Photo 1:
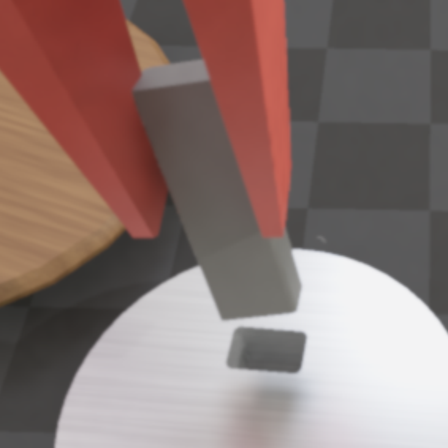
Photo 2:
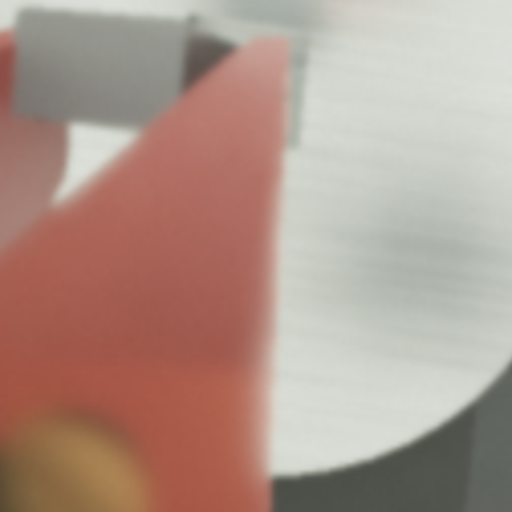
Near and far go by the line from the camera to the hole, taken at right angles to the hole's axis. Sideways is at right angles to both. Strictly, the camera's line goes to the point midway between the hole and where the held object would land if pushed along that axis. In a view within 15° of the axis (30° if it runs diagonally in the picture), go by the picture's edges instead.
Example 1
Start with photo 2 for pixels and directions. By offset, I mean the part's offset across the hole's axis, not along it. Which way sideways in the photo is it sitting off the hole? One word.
right
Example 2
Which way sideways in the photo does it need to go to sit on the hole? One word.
left
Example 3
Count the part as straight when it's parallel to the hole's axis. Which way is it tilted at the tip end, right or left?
right
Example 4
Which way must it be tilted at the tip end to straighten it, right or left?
left
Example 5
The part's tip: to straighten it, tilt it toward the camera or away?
Toward, by 13.8°.
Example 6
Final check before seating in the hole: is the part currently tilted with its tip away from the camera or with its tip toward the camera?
It is tilted with its tip 13.8° away from the camera.
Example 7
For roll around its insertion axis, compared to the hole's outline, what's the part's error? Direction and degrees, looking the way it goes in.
Counterclockwise 5.1°
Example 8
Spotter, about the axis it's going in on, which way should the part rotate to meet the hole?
Clockwise
